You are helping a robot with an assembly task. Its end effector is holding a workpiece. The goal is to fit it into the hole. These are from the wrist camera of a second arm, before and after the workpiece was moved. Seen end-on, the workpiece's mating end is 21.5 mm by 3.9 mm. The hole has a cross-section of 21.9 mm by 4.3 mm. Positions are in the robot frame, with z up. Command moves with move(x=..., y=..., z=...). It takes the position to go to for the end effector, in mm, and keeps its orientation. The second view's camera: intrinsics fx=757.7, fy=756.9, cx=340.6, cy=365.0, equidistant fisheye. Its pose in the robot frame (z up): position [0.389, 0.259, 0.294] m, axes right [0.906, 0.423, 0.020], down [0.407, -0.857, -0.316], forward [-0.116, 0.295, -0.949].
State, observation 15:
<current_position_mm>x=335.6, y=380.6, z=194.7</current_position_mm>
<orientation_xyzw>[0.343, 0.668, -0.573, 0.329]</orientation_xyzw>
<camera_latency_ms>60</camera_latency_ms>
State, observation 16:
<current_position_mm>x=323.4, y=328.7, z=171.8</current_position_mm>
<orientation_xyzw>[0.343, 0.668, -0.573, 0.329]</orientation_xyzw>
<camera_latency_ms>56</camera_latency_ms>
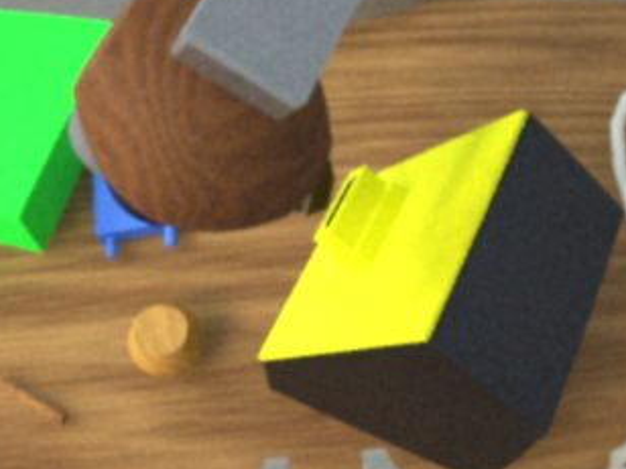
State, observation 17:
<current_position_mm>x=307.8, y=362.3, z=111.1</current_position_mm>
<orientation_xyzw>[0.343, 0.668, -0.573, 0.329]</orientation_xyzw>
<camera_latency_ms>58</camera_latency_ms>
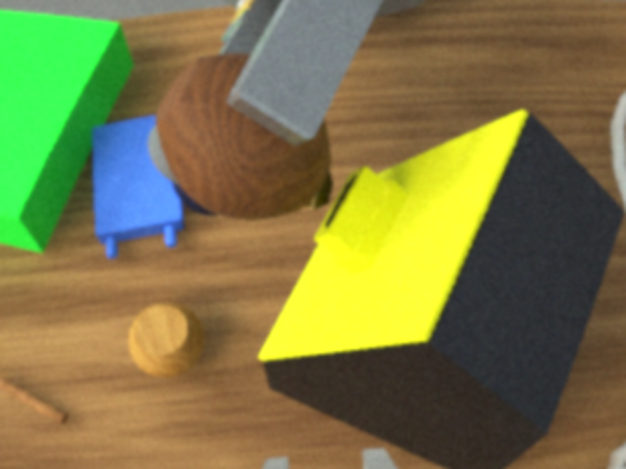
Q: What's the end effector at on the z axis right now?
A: 111.1

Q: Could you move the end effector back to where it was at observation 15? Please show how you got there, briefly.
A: Now at x=307.8, y=362.3, z=111.1
Move by x=27.8, y=18.3, z=83.6
x: 307.8 + 27.8 = 335.6
y: 362.3 + 18.3 = 380.6
z: 111.1 + 83.6 = 194.7
=> move(x=335.6, y=380.6, z=194.7)
